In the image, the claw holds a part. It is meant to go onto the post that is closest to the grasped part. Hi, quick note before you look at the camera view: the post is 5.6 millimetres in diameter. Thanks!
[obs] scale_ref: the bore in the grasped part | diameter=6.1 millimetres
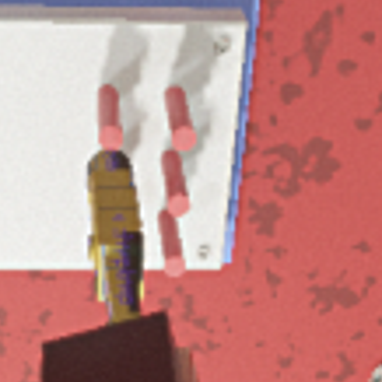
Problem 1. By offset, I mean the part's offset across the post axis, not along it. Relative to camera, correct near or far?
Near
